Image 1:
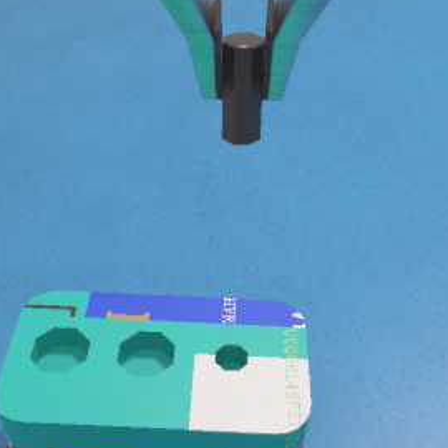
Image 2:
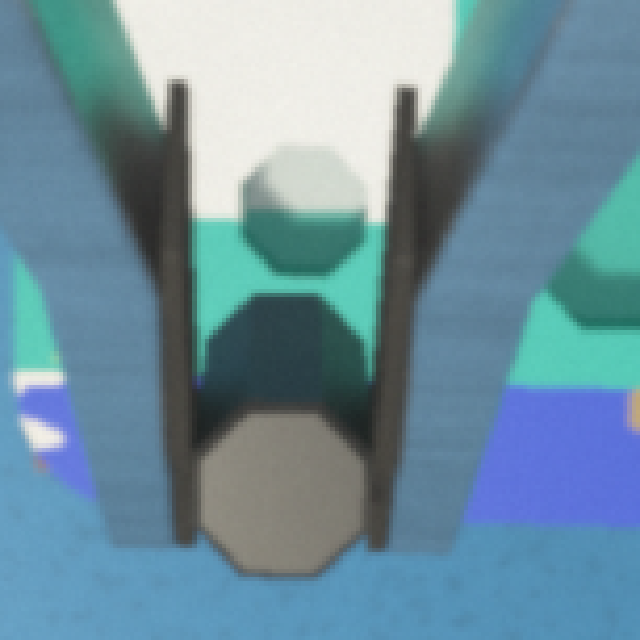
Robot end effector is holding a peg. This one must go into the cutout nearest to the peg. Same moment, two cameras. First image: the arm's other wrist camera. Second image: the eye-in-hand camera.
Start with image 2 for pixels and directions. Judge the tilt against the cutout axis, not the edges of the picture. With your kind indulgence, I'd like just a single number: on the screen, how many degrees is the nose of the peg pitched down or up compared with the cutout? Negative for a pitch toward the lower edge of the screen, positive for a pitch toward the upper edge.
+7°

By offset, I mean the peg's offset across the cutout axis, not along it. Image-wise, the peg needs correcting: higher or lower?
Higher

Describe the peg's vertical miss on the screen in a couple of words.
Too far down
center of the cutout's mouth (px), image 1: (231, 357)
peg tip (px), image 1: (241, 137)
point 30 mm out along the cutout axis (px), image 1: (235, 297)
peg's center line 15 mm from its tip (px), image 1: (242, 82)
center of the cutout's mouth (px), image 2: (303, 212)
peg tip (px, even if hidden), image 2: (285, 371)
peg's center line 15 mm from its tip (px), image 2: (283, 438)
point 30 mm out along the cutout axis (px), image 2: (294, 243)
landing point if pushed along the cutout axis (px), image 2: (315, 239)
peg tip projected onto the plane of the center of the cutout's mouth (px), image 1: (228, 351)

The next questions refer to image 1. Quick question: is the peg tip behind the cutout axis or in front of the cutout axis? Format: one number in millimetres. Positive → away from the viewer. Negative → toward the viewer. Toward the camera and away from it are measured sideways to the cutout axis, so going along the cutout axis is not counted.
2

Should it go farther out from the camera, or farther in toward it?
Farther in toward the camera, 2 mm.
